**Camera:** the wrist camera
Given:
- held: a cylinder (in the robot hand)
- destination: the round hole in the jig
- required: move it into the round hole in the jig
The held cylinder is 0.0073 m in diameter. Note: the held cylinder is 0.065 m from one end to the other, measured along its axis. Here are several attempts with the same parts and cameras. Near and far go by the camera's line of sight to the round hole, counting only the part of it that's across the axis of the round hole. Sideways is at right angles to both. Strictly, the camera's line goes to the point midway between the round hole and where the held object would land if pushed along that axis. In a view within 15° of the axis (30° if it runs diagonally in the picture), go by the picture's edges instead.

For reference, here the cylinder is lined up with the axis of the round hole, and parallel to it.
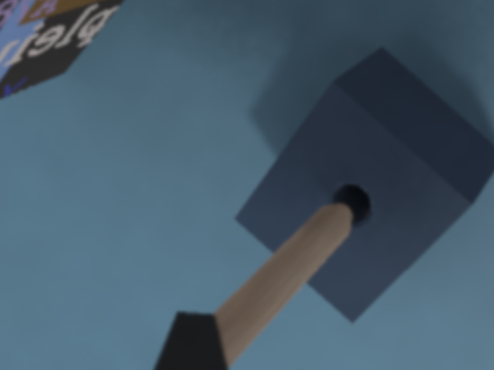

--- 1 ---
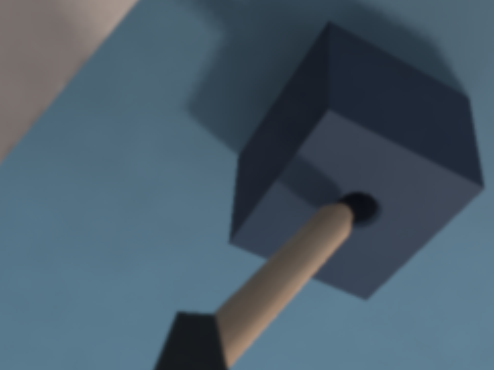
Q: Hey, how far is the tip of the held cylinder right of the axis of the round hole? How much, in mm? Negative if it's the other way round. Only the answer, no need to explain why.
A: -3
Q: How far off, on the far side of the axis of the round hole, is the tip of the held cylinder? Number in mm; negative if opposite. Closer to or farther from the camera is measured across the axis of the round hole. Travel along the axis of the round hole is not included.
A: 0

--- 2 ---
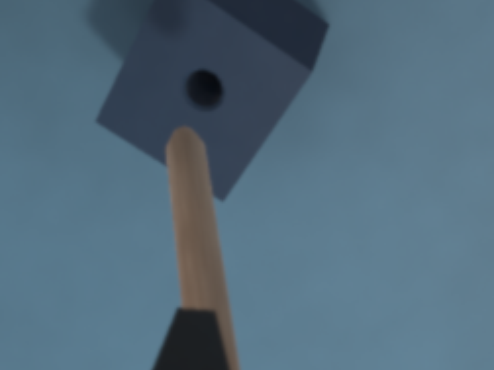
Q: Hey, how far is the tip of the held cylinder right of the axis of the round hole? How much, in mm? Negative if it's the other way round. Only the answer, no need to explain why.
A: +1
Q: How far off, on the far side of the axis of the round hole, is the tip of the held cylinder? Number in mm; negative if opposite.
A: -2

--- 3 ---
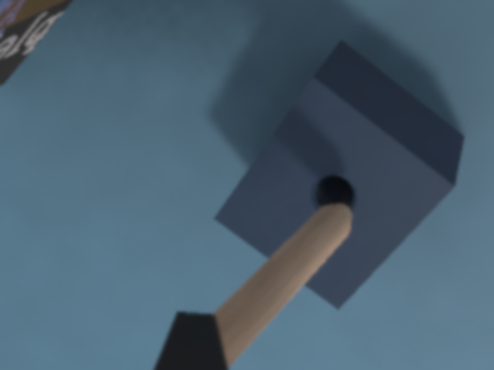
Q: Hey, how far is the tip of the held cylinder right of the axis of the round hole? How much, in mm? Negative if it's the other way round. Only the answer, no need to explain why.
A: +3
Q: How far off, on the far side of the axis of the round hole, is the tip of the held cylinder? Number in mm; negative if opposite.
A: -1

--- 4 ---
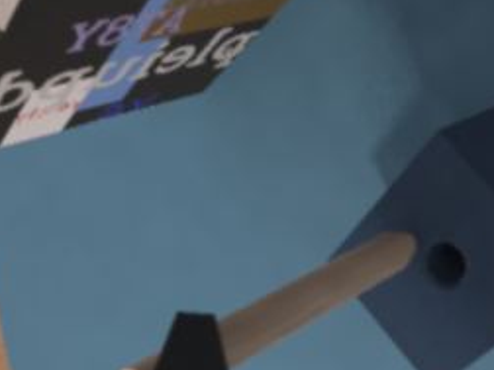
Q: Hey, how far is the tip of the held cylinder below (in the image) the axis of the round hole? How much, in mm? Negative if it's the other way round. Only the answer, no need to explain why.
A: -7
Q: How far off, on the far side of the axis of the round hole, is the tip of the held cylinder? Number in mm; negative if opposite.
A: +5
